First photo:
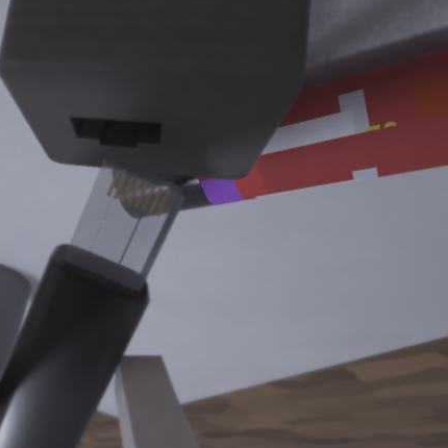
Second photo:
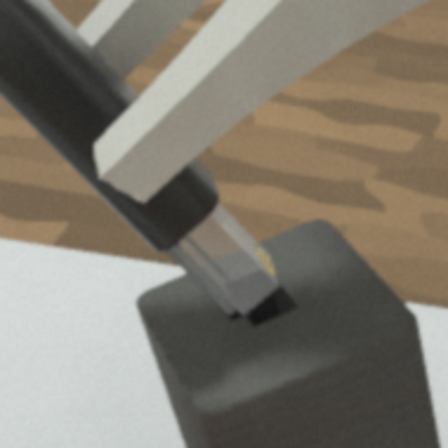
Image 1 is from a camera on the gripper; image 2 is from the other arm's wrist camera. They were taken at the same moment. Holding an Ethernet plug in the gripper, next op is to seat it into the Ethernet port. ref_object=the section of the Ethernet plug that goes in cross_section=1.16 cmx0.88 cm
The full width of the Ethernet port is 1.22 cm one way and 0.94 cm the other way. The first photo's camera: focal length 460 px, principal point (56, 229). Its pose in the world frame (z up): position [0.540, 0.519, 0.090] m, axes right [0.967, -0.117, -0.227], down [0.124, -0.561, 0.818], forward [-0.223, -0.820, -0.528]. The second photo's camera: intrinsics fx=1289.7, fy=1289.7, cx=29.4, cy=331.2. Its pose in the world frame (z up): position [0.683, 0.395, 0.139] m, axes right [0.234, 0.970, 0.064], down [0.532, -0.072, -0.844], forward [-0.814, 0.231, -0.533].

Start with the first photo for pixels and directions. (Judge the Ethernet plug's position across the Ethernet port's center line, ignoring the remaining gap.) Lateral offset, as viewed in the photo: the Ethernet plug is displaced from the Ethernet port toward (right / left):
Right
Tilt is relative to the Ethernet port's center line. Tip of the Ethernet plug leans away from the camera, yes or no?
No
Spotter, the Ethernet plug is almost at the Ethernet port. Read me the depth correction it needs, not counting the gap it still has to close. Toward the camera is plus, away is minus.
+0.7 mm
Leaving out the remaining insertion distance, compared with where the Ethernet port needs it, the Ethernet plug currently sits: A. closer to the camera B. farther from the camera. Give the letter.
B
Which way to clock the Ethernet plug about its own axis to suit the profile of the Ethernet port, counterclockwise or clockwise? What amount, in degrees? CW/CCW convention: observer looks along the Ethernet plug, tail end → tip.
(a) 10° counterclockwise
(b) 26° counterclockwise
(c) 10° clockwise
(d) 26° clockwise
a
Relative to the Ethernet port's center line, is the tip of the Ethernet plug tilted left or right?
Right
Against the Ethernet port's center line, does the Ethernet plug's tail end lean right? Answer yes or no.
No
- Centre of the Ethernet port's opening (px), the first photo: (116, 130)
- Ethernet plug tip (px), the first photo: (144, 174)
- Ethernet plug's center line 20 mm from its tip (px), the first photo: (89, 298)
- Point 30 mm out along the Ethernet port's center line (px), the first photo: (82, 350)
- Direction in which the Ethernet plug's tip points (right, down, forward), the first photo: [0.35, -0.89, -0.29]
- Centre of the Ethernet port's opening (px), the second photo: (260, 296)
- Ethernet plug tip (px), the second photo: (257, 285)
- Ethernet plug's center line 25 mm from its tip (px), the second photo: (139, 165)
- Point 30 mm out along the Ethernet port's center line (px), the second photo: (214, 126)
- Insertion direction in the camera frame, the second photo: [0.31, 0.75, 0.58]
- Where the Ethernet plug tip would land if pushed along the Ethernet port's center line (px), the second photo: (265, 314)
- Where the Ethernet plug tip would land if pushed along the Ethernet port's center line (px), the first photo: (149, 136)
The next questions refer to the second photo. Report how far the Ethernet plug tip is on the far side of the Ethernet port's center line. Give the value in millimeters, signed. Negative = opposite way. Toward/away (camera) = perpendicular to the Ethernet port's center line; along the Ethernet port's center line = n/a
-4.7
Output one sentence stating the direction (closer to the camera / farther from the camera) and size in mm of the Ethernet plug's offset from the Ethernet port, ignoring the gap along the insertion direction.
The Ethernet plug is 4.7 mm closer to the camera.
